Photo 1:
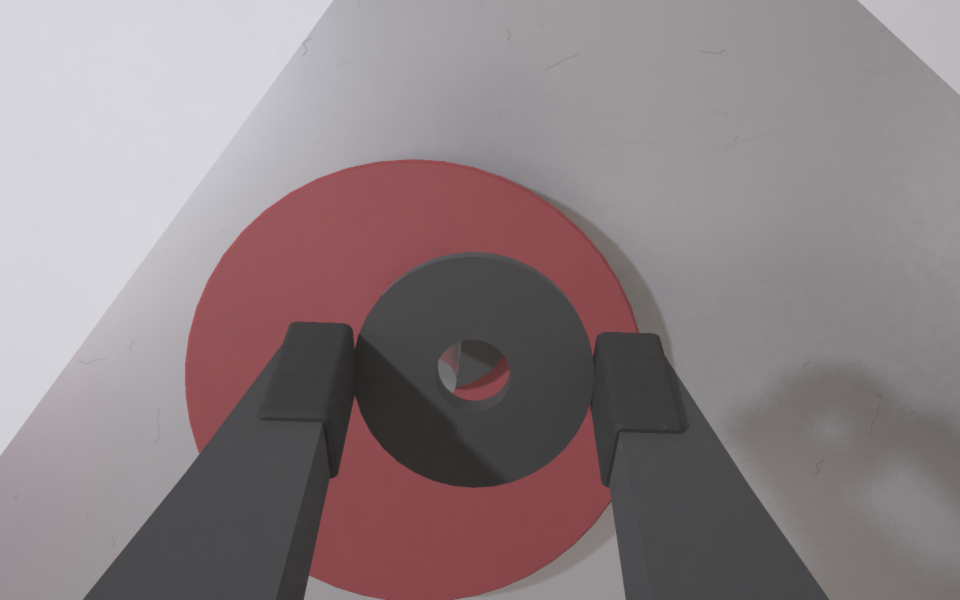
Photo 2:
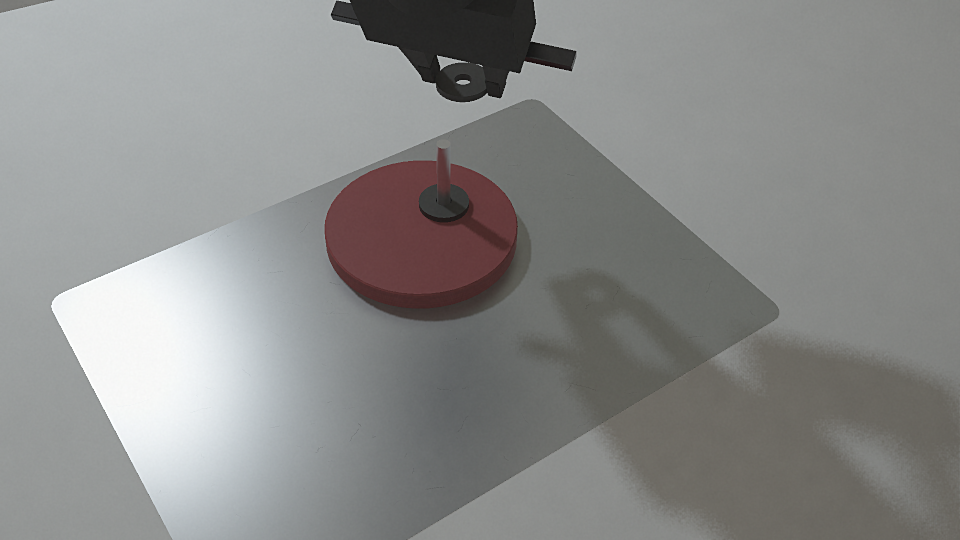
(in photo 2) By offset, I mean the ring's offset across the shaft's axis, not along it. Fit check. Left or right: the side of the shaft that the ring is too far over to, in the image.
Right
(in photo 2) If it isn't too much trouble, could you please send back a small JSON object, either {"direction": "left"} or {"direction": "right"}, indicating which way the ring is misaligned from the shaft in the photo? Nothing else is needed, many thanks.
{"direction": "right"}
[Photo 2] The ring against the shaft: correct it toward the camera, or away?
toward the camera
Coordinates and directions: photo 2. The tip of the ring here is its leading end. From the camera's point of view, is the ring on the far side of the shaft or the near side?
The far side
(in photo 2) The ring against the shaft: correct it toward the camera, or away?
toward the camera
